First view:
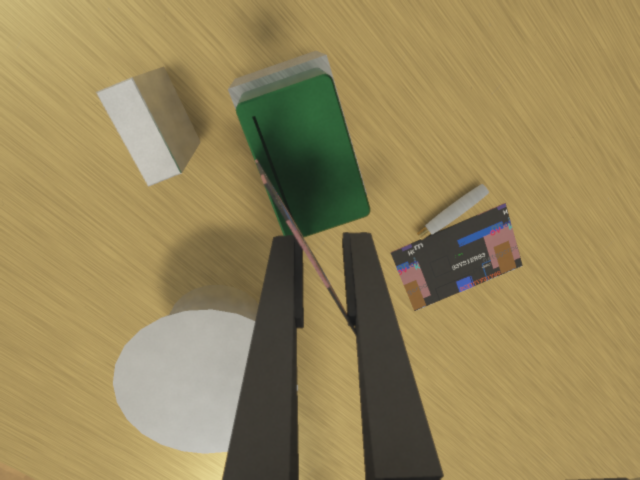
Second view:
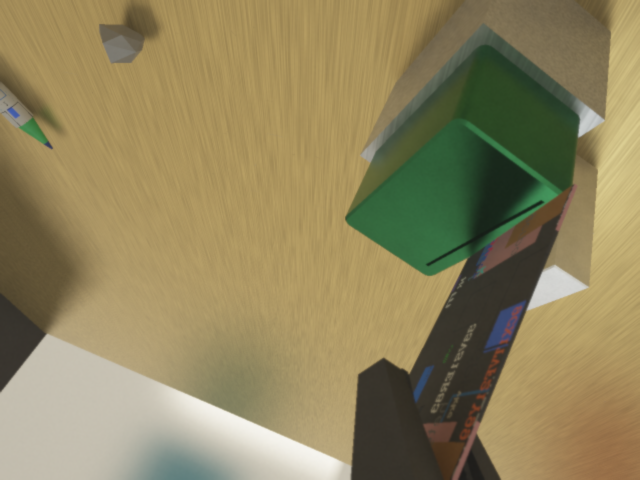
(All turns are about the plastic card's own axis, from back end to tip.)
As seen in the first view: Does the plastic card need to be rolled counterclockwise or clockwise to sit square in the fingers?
Clockwise

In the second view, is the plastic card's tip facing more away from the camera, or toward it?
Away

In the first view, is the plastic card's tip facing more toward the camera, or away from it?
Away
